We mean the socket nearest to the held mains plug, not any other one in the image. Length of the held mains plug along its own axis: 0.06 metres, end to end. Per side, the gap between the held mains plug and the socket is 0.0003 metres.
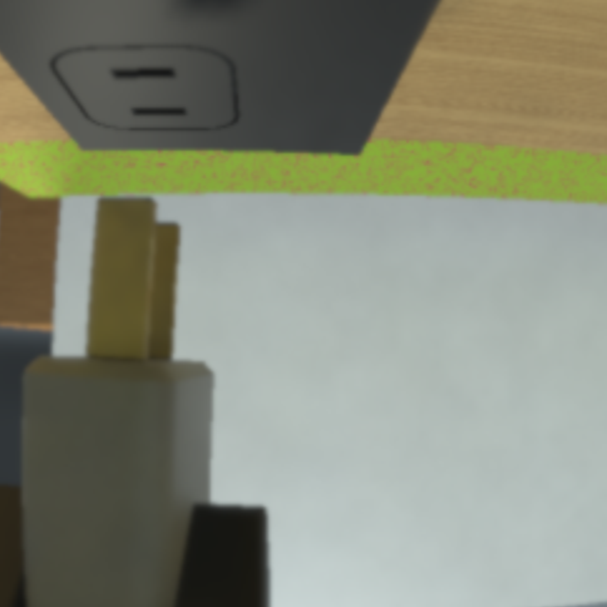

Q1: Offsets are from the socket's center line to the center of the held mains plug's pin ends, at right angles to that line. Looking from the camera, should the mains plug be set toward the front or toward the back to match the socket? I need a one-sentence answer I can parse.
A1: It should be set toward the back.
